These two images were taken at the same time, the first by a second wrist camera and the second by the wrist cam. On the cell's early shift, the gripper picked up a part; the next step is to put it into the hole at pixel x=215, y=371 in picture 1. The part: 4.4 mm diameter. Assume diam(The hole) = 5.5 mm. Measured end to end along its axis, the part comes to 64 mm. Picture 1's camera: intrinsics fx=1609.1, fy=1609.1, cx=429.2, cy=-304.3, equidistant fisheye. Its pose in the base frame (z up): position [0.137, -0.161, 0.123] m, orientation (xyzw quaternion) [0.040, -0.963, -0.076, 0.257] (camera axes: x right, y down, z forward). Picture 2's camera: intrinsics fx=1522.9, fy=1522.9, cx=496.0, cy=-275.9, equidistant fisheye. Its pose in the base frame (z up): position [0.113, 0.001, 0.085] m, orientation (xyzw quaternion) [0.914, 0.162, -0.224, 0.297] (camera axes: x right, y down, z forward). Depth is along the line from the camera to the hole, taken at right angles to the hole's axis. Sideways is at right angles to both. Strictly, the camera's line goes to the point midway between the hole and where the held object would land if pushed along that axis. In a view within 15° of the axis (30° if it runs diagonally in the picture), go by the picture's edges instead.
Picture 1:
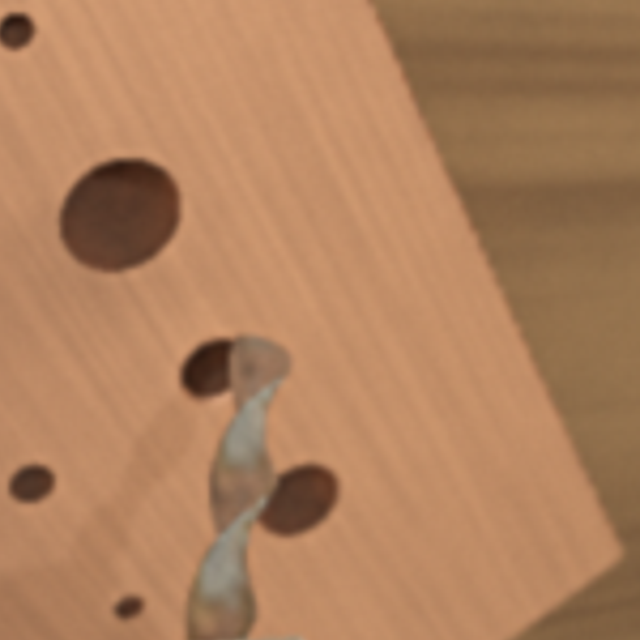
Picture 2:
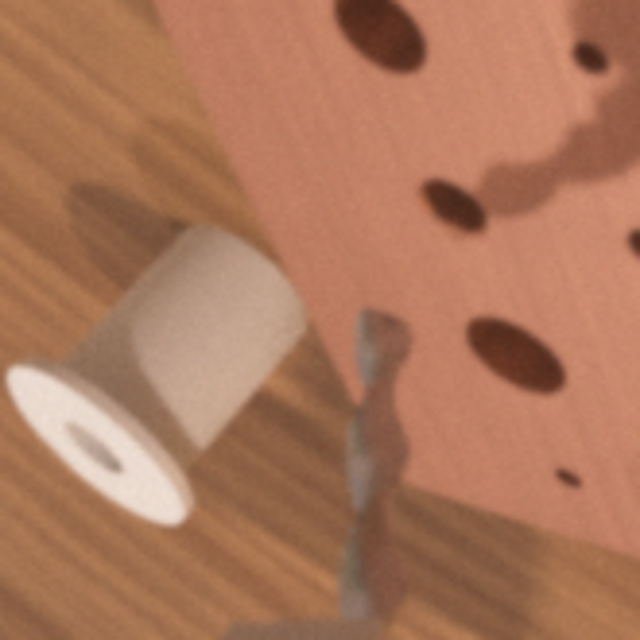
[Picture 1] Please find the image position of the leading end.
(264,347)
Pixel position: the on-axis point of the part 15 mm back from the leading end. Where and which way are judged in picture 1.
(238,507)
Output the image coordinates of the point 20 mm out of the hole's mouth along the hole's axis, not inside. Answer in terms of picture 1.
(331,518)
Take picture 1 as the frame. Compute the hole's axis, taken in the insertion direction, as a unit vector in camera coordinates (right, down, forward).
[-0.49, -0.17, 0.86]
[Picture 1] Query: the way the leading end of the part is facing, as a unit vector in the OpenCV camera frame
[0.03, -0.38, 0.93]
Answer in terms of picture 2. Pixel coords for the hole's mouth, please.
(452,208)
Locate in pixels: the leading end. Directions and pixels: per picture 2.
(385,322)
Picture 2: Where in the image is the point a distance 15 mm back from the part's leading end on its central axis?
(377,477)
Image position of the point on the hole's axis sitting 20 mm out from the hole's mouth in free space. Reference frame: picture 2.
(295,402)
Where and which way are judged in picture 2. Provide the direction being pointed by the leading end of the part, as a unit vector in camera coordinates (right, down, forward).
[-0.02, -0.40, 0.92]
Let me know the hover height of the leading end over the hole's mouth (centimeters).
0.76
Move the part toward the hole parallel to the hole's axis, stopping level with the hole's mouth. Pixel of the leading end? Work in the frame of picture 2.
(439,253)
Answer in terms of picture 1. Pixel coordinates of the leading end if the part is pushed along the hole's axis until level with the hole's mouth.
(222,297)
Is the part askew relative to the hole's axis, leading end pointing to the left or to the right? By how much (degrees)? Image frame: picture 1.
32.7° right
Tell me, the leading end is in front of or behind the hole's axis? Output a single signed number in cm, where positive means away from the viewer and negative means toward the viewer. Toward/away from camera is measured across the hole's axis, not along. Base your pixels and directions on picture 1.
-0.53
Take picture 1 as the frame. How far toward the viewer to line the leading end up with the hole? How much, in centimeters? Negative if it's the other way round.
-0.53
